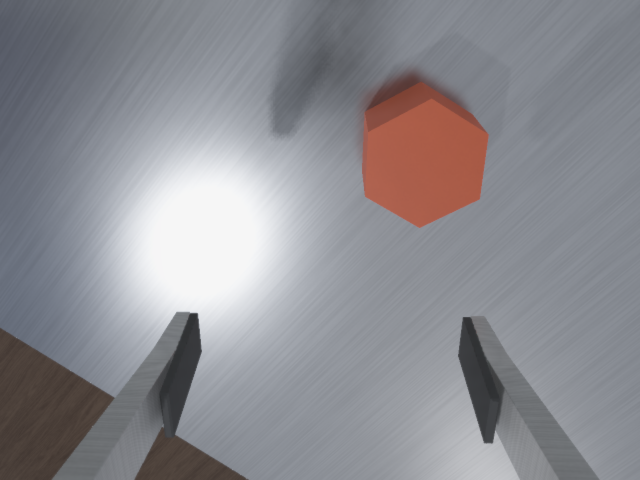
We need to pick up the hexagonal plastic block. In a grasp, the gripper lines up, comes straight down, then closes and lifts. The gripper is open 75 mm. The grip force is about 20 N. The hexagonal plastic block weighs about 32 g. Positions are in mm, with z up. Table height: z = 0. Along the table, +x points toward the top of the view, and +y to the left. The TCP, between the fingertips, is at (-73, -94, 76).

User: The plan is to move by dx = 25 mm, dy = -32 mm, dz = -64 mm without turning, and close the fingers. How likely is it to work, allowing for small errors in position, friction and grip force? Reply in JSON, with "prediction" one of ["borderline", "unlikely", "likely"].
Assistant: {"prediction": "likely"}

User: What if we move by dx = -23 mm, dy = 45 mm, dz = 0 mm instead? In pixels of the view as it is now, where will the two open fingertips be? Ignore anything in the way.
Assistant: (62, 392) and (306, 396)
